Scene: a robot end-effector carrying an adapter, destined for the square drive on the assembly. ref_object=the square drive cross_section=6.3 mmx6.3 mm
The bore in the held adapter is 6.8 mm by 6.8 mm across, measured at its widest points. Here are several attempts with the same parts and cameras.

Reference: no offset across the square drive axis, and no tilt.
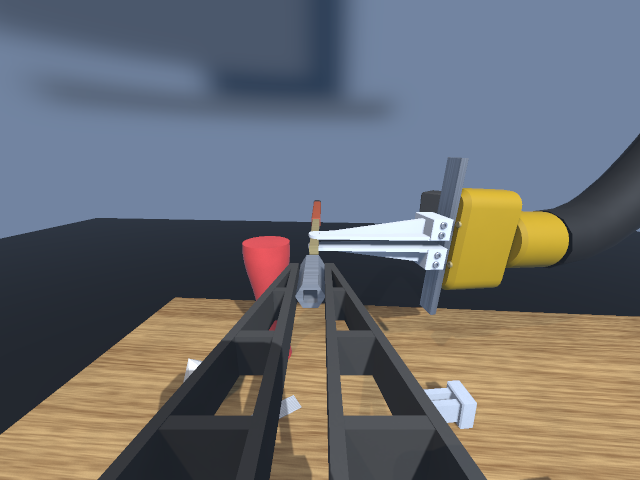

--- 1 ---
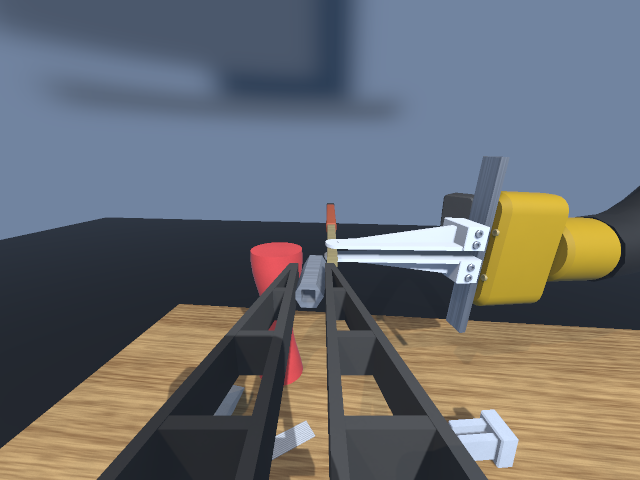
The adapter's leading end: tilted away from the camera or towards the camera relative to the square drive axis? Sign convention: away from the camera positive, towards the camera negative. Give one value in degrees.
0

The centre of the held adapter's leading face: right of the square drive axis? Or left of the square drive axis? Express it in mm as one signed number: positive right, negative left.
-9.7

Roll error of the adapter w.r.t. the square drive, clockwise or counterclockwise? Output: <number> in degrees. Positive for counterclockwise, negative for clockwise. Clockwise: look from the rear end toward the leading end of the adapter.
0

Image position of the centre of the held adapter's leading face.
(316, 264)

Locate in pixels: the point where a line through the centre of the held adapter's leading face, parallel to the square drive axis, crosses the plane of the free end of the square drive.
(316, 264)

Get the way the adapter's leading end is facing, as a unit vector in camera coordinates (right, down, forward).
[0.08, -0.30, 0.95]

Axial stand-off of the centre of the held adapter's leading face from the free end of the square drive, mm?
0.5 mm

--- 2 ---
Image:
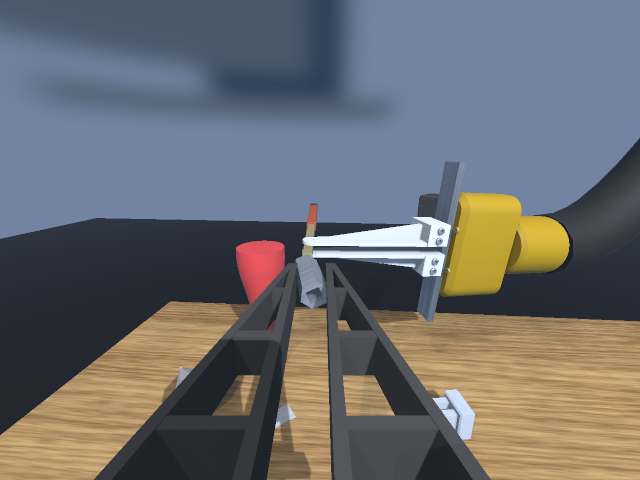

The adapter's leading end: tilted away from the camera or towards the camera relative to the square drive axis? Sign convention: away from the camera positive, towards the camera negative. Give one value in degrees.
+2

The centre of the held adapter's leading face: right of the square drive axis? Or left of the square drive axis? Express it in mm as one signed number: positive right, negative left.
-0.5

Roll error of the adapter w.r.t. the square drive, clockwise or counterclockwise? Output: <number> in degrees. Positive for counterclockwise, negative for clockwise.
+22

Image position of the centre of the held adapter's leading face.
(305, 265)

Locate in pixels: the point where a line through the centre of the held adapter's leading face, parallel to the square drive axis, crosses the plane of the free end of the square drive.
(307, 253)

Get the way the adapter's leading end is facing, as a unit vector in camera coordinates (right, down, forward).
[-0.17, -0.29, 0.94]

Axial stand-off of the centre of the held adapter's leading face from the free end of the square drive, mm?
18.8 mm

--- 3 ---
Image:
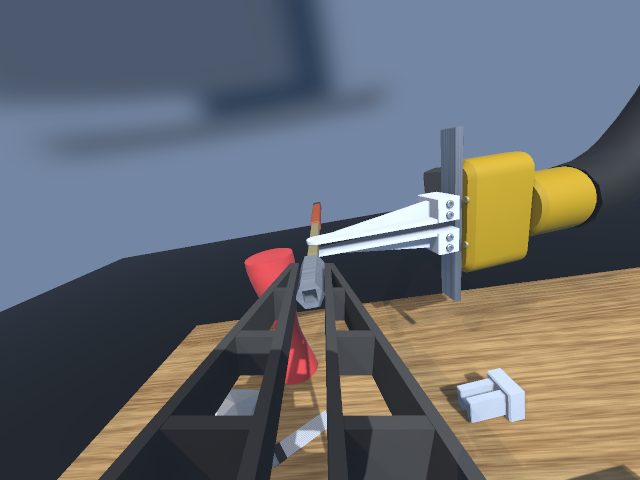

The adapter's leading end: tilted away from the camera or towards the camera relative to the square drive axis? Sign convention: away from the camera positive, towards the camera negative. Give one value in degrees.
0

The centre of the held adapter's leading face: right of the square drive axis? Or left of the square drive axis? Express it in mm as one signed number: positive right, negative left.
+0.1

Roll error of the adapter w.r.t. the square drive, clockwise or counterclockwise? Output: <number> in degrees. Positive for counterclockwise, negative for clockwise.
0

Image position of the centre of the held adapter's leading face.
(312, 264)

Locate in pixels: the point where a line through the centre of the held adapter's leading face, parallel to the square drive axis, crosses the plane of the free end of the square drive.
(313, 257)

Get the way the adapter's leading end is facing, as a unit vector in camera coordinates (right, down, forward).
[0.00, -0.31, 0.95]

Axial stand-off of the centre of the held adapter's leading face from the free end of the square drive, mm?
11.4 mm

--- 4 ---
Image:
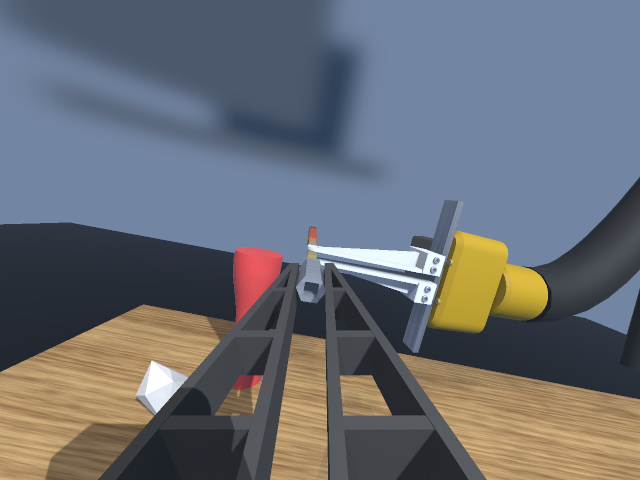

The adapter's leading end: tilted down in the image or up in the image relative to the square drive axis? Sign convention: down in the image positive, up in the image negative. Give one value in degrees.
0

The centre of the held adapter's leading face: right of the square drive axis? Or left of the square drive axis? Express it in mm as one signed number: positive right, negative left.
0.0

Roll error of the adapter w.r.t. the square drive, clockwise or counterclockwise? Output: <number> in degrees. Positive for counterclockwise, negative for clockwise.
0

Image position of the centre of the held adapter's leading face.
(311, 268)

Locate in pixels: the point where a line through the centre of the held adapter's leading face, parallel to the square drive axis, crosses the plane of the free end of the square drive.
(311, 259)

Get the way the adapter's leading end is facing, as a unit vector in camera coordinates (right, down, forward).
[-0.03, -0.15, 0.99]

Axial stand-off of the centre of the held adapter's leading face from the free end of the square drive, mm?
Unclear when looking along the axis: roughly 11 to 31 mm. A side view would help.

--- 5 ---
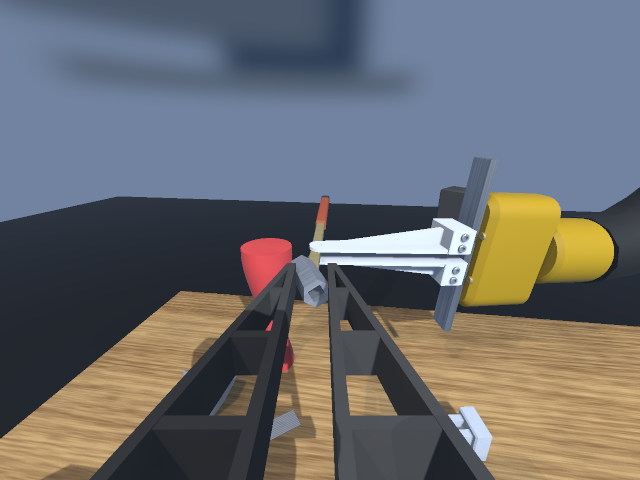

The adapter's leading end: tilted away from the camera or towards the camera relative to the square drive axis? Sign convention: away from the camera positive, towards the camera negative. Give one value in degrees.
+11

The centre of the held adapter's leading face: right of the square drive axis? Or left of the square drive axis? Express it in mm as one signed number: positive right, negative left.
-7.1

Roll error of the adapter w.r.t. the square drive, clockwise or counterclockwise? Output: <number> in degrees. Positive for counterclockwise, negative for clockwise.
+27

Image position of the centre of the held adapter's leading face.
(301, 266)

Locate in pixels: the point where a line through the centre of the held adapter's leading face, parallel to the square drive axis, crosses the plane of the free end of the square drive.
(301, 264)

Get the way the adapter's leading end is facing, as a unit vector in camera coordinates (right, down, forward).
[-0.27, -0.25, 0.93]

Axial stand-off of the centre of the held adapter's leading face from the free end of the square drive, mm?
2.5 mm

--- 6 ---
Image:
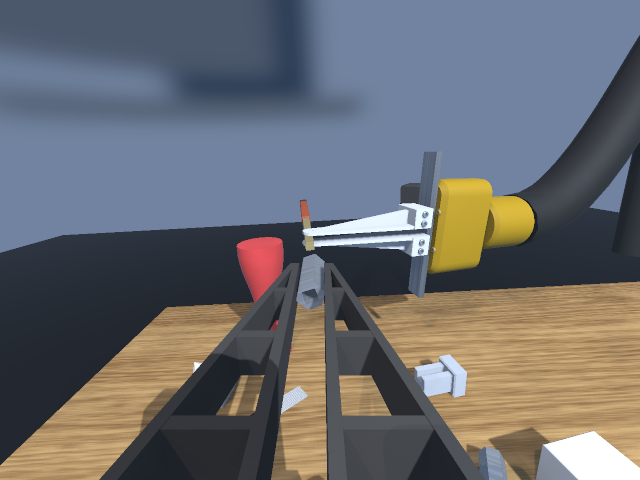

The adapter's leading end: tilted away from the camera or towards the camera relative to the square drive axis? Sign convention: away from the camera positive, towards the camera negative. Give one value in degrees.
+1

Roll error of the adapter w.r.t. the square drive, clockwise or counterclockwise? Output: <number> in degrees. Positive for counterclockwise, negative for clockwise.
+16

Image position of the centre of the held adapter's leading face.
(312, 264)

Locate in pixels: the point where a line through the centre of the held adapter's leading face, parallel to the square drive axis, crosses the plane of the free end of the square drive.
(309, 244)

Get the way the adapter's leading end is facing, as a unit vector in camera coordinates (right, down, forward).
[0.00, -0.31, 0.95]

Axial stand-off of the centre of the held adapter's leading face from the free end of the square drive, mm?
37.7 mm

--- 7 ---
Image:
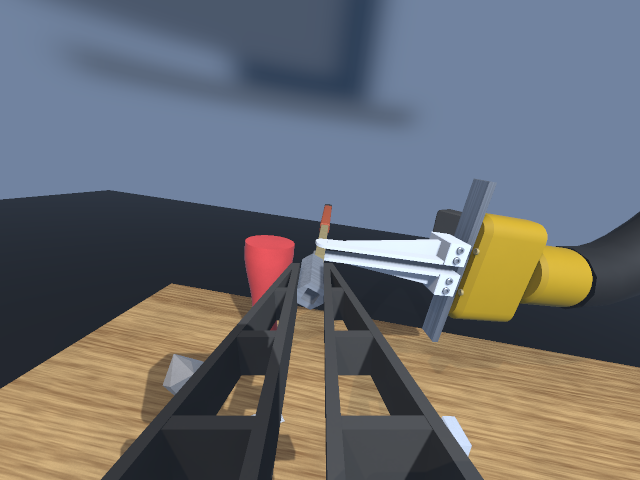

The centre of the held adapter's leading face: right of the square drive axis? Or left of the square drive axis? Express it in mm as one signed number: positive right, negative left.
-3.3

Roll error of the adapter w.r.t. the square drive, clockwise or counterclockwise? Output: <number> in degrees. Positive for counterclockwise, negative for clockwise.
-25

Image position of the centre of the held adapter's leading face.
(312, 264)

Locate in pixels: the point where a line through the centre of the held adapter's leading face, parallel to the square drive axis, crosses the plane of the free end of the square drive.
(314, 257)

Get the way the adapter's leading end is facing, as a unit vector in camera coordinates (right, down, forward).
[0.00, -0.31, 0.95]

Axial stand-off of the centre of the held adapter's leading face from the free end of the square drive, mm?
11.5 mm
